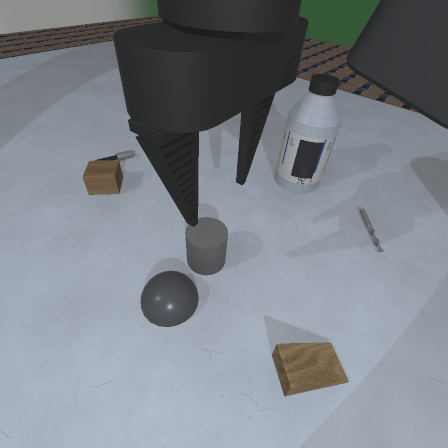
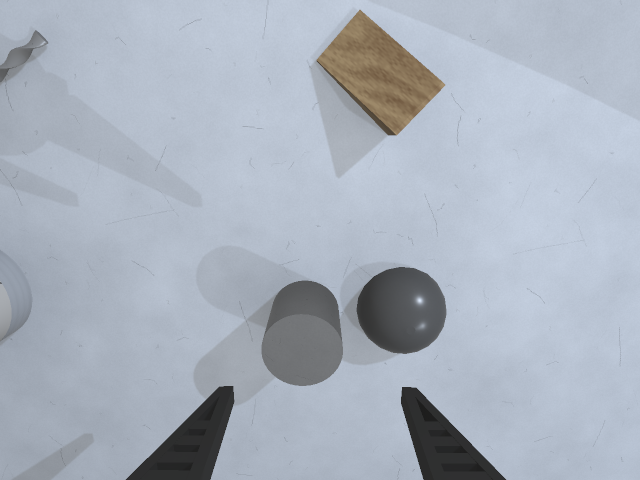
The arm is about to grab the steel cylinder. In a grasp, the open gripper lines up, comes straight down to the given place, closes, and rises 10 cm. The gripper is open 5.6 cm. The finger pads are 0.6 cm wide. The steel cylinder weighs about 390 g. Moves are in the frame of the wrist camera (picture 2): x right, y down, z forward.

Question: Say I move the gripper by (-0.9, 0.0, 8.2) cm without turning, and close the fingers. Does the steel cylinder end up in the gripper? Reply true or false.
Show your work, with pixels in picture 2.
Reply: Open fingertips: (251, 331) and (351, 332)
Their height above the table: 1.4 cm
Way in: clear.
The fingers overlap it by 2.7 cm from their tips.
Width at the pads: 3.8 cm
Once gripped, the pads press on it about 5° from head-on.
Weight: about 390 g
Center of mass: (303, 329), 0.6 cm horizontally from the middle of where it's gripped
The pads can hold that.
Answer: true

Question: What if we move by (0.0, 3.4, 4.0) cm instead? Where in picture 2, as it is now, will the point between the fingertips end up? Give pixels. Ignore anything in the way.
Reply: (318, 433)

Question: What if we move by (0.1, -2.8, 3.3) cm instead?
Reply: (321, 295)
